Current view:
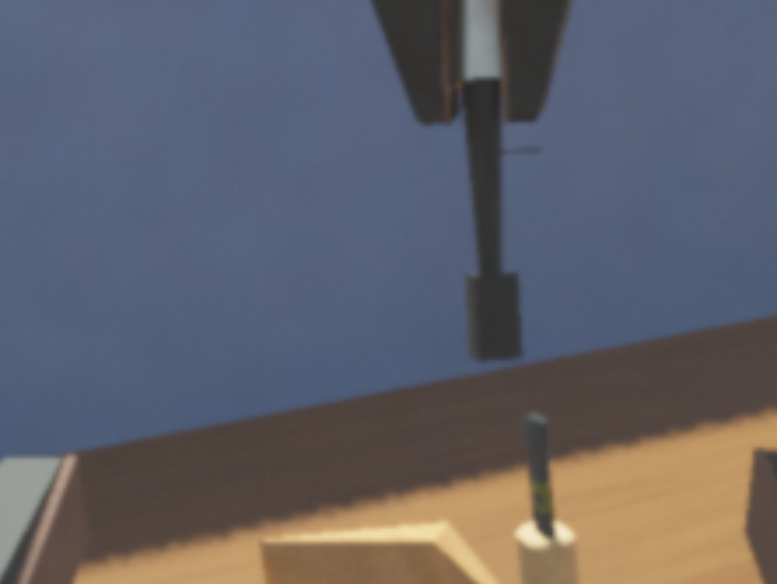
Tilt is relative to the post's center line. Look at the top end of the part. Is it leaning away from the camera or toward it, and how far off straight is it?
Away from the camera, 7.4 degrees

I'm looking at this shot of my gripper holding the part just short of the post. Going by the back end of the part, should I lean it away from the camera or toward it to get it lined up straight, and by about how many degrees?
Toward the camera, 7.4°

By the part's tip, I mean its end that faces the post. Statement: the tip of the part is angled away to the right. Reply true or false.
false

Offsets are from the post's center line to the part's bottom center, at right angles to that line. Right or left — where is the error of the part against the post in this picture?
Left

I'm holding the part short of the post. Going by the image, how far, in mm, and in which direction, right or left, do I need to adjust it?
6 mm, right

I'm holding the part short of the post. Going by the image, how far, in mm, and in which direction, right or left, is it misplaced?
6 mm, left
